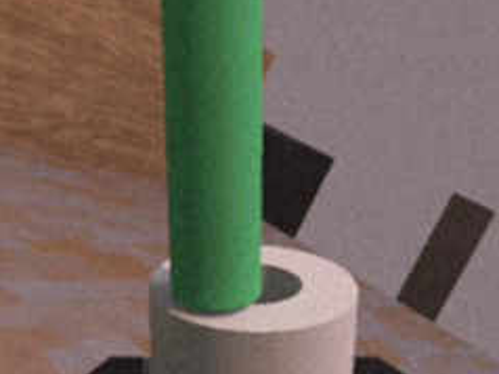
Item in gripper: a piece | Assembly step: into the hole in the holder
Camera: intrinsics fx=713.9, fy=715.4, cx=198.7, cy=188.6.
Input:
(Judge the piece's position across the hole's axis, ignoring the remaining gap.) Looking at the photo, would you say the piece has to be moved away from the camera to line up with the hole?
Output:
Yes
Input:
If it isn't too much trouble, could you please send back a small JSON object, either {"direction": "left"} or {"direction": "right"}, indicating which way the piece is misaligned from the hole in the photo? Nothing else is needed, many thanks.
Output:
{"direction": "left"}
